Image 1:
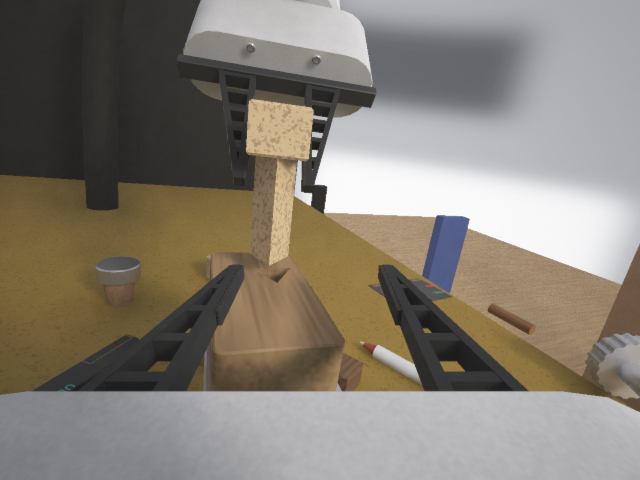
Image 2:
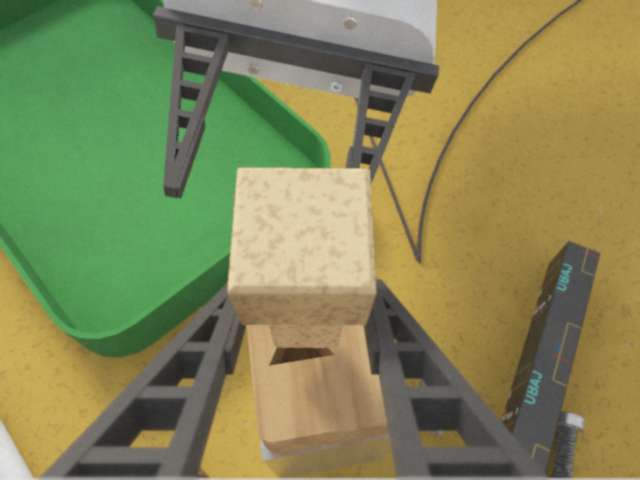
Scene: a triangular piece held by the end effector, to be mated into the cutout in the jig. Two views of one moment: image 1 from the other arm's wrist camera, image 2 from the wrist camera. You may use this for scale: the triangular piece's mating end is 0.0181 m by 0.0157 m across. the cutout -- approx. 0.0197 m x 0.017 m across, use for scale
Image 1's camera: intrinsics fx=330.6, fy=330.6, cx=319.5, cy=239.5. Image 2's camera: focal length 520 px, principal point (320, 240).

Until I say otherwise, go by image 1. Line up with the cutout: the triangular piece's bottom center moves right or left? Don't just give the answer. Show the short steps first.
Bottom at (269, 258), cutout at (272, 272)
Gap along the axis ≈ 7.5 mm
Pushed straight in, it lands at (267, 273)
Its miss has a component of 5.2 px left
Scale that way ≈ 2.15 px/mm
Offset = 5.2 / 2.15 = 2.4 mm
Final answer: Right
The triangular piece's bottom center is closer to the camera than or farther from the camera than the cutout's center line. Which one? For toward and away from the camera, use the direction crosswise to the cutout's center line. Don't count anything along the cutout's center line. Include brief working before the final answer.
Image 1: bottom at (269, 258), cutout at (272, 272)
Image 2: bottom at (306, 329), cutout at (299, 341)
Let g be the gap along the axis, d the offset away from image 1's camera, and s the offset to the right in image 1
s ≈ -2.4 mm
In image 1 it looks 6.4 mm out along the axis: 0.92 g + 0.39 d = 6.4
In image 2 it looks 3.2 mm out along the axis: 0.3 g - 0.94 d + 0.16 s = 3.2
Solving: g = 7.6 mm, d = -1.4 mm
Final answer: Closer
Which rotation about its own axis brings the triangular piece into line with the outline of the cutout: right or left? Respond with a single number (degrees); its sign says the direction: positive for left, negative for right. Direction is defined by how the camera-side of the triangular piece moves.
-10
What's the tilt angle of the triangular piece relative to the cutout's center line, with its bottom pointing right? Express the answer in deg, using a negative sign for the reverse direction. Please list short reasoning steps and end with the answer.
Bottom at (269, 258)
50 mm back along its center line: (277, 146)
If it were straight, that would be at (279, 146)
The difference has a component of 1.7 px left
At about 2.41 px/mm, that's 1.7 / 2.41 = 0.7 mm
Its back end leans asin(0.7 / 50) = 1° that way, so its bottom points right
Final answer: +1
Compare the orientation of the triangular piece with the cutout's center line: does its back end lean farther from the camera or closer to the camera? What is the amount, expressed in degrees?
3° farther
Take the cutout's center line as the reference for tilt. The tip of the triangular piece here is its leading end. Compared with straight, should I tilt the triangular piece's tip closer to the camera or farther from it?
Farther from the camera.
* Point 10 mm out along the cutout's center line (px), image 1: (274, 252)
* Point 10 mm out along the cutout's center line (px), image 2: (297, 331)
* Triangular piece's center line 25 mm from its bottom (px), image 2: (305, 301)
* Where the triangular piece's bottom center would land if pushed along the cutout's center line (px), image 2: (307, 337)
